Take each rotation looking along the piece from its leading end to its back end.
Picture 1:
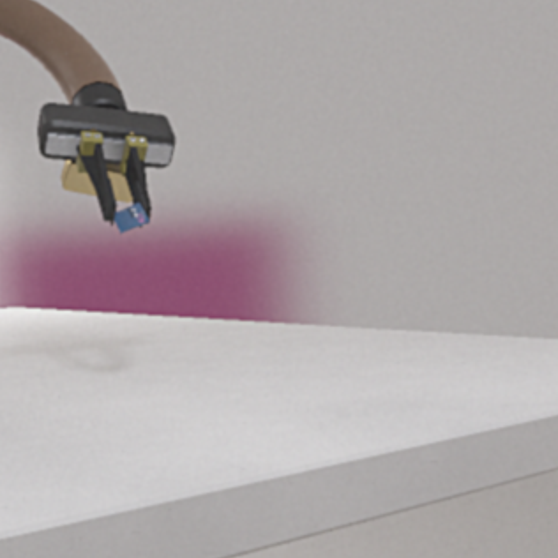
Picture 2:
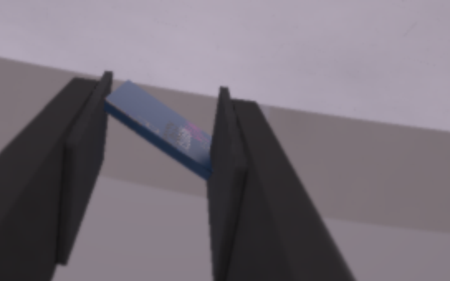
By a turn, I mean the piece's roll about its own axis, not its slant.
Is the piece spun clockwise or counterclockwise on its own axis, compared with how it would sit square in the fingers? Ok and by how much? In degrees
26.9 degrees counterclockwise
